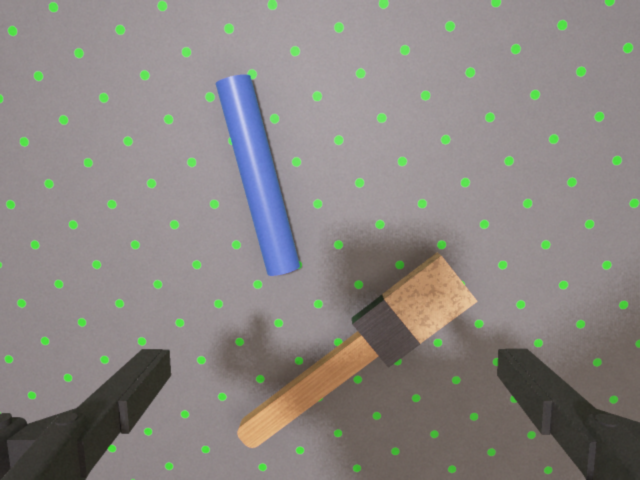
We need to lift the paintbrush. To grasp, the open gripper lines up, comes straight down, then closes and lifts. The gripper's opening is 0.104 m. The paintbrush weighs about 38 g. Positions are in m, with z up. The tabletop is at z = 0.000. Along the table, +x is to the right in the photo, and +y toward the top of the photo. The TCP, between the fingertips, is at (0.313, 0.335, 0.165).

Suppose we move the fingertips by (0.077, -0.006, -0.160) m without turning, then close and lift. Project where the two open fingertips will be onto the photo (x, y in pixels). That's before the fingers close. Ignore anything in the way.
(370, 268) and (533, 267)

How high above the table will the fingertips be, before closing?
0.004 m

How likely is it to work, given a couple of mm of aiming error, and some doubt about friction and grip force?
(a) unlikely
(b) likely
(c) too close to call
a

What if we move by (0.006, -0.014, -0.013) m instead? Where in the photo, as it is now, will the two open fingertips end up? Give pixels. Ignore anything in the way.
(200, 385) and (498, 385)

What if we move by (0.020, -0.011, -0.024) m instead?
(247, 364) and (529, 364)

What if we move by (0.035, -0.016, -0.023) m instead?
(286, 379) and (569, 379)

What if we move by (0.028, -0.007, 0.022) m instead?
(246, 420) and (625, 420)

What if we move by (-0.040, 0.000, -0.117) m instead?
(167, 274) and (353, 273)

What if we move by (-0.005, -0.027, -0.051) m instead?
(201, 372) and (442, 372)
